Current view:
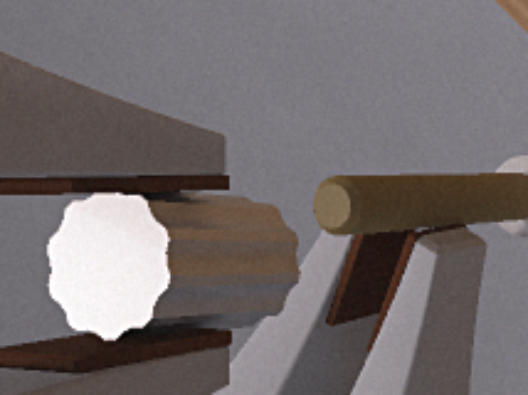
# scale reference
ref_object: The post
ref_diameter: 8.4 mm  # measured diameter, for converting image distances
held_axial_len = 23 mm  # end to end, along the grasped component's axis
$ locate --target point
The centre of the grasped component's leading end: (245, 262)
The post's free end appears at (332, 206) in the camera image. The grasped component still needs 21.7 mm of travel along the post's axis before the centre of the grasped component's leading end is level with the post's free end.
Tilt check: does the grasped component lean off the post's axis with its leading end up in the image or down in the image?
Down
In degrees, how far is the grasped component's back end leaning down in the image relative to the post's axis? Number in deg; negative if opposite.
-3.7
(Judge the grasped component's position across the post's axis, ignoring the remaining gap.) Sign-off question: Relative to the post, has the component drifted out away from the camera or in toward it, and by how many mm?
In toward the camera, 3.7 mm
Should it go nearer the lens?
No
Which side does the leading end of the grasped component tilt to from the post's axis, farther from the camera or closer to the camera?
Farther
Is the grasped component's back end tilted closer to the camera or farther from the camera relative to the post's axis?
Closer
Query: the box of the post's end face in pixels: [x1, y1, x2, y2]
[314, 183, 350, 228]
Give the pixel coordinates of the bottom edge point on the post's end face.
(333, 228)
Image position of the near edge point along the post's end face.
(350, 204)
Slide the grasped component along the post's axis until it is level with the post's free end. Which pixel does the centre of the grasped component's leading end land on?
(357, 250)
